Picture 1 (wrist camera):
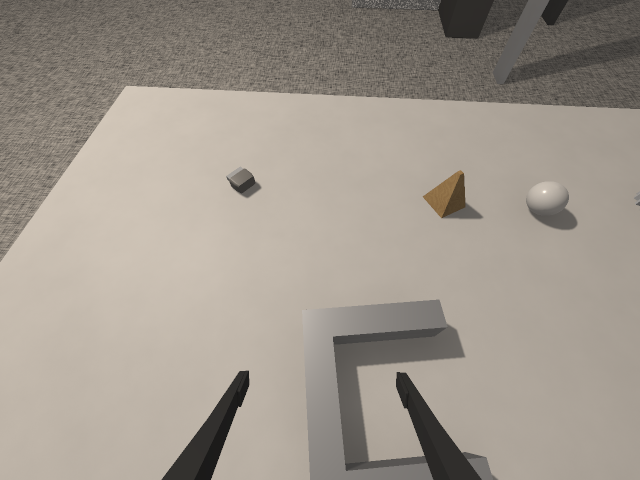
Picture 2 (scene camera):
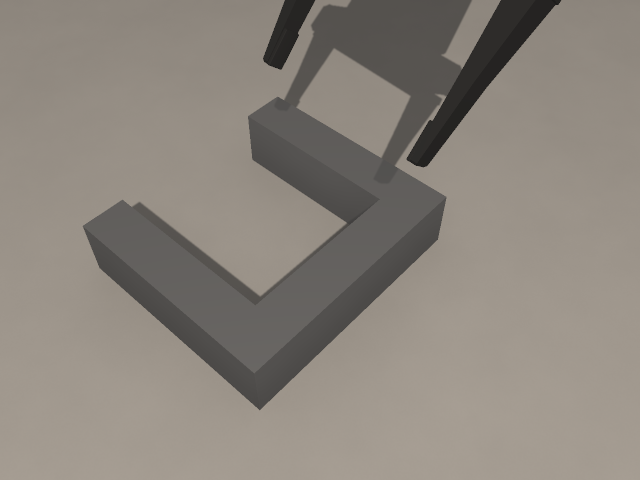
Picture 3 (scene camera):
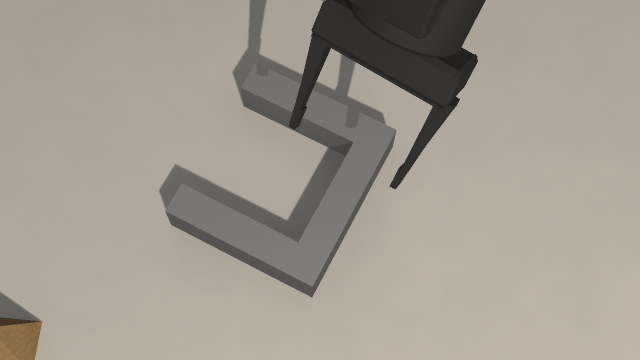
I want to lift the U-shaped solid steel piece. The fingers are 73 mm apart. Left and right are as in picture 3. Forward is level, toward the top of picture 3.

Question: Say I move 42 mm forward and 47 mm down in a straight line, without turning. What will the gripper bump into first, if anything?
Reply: Nothing
